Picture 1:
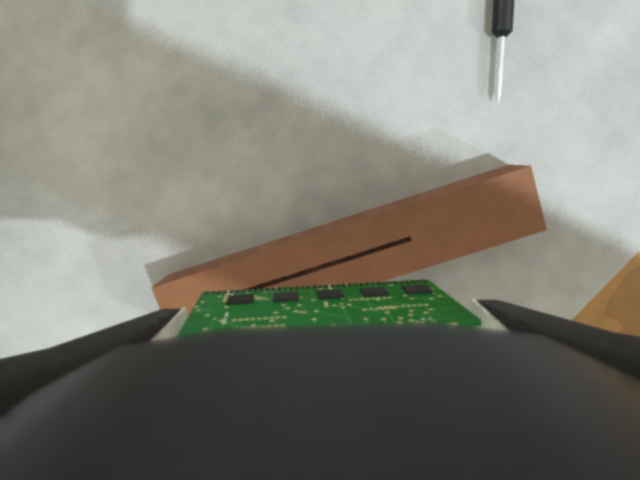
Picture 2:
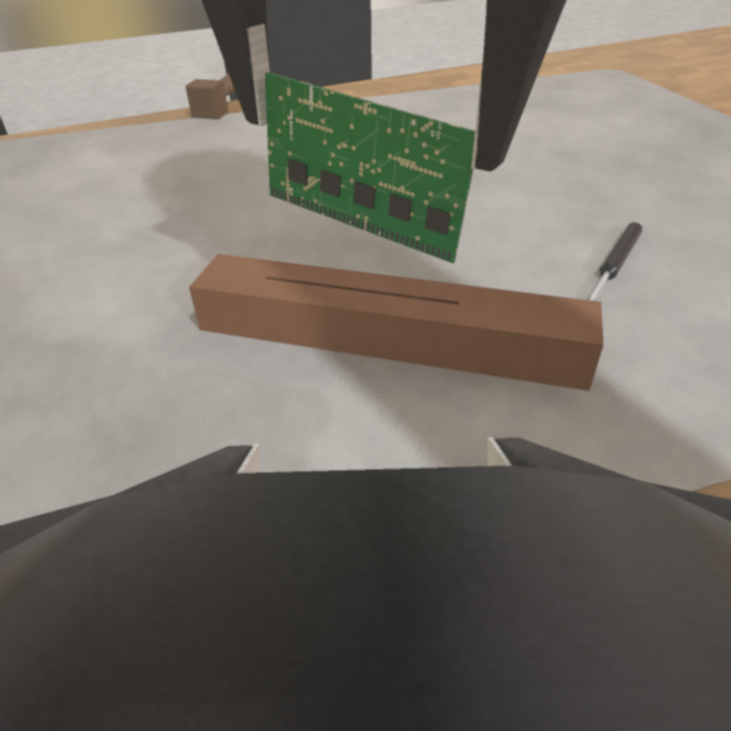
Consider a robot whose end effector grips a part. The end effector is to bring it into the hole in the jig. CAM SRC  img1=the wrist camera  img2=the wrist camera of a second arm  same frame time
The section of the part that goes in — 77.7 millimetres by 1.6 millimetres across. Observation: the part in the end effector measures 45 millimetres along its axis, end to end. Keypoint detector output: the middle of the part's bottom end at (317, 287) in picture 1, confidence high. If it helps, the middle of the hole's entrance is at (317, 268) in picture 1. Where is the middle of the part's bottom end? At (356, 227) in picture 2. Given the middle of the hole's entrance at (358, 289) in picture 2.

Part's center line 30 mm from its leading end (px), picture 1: (326, 314)
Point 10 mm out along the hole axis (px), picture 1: (317, 274)
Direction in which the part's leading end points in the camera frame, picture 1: [-0.09, -0.16, 0.98]
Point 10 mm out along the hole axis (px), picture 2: (358, 267)
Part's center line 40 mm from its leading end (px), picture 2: (364, 115)
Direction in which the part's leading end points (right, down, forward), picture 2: [-0.07, 0.74, 0.67]
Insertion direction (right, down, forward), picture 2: [0.02, 0.76, 0.65]
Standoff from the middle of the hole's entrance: 27.3 mm
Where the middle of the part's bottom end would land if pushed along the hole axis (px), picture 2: (358, 290)
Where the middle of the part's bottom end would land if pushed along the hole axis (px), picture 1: (318, 268)
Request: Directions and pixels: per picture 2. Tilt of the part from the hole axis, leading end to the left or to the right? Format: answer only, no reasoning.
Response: Left
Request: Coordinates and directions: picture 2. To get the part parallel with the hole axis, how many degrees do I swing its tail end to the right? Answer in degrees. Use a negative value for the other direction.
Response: -5
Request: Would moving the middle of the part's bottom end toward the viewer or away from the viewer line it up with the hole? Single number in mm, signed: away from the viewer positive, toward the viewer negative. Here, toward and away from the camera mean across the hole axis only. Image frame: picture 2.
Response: 0.2
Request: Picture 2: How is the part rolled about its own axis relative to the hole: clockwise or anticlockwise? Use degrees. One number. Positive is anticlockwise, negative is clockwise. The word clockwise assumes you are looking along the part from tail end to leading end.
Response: -16
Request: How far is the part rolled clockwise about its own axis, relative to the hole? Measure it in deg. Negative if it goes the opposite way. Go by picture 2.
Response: 16
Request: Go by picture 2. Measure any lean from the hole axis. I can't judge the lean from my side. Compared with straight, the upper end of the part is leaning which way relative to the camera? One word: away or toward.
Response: toward
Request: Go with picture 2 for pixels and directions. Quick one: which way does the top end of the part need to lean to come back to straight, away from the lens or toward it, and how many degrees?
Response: Away from the lens, 2°
